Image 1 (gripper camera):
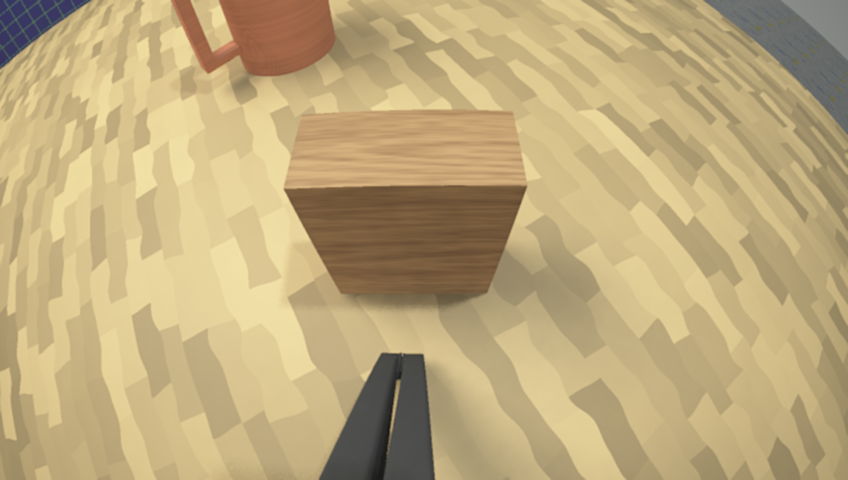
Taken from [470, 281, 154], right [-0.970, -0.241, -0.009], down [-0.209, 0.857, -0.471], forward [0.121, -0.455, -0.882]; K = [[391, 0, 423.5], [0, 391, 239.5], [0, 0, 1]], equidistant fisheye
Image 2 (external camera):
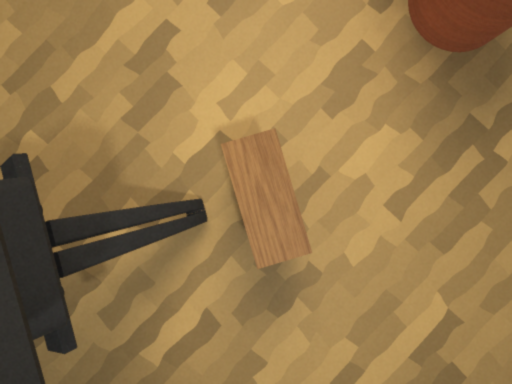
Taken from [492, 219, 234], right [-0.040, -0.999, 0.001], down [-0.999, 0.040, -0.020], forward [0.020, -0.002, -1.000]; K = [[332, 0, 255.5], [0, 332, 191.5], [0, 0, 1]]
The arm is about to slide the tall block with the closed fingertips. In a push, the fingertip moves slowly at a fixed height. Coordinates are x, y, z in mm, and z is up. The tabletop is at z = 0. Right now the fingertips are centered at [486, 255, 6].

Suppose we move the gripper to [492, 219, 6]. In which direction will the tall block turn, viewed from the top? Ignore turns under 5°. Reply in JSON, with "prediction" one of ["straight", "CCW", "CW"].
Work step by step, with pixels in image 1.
The push goes from [402, 357] to [412, 268].
In image 1, it goes mostly up.
The center of mass is at [410, 218]. Projected to the push's height, it's at [413, 259].
The push's line passes through the center of mass.
Pushing up, through the center of mass, slides it with almost no turn.
Answer: {"prediction": "straight"}

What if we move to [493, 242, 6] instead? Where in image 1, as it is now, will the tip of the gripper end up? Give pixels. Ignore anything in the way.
[395, 319]

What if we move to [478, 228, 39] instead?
[443, 262]
